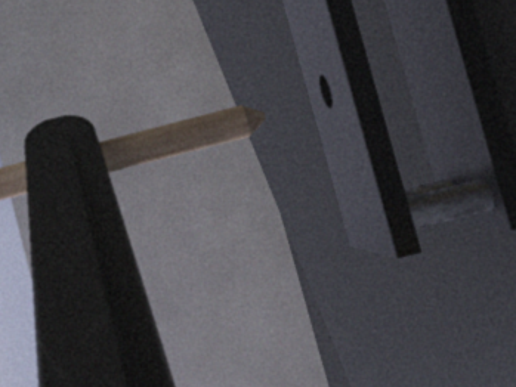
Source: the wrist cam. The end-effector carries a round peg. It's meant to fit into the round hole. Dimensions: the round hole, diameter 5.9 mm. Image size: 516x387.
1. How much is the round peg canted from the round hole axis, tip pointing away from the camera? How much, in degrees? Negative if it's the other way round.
-4
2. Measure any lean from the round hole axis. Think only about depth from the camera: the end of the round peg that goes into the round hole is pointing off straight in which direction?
Toward the camera
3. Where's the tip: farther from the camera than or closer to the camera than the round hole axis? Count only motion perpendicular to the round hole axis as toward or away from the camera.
Closer
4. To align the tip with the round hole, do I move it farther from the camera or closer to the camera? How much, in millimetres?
5.4 mm farther
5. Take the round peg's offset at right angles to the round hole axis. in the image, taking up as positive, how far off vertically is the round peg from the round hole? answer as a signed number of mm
-1.4 mm
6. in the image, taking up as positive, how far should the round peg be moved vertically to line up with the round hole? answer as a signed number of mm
+1.4 mm
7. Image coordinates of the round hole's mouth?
(325, 91)
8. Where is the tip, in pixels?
(264, 115)
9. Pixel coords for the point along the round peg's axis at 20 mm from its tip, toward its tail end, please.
(144, 146)
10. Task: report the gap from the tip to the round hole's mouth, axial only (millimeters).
11.8
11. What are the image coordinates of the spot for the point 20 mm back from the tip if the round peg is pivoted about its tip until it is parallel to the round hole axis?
(144, 146)
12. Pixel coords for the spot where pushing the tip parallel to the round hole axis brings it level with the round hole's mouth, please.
(336, 97)
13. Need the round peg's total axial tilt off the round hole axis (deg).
4
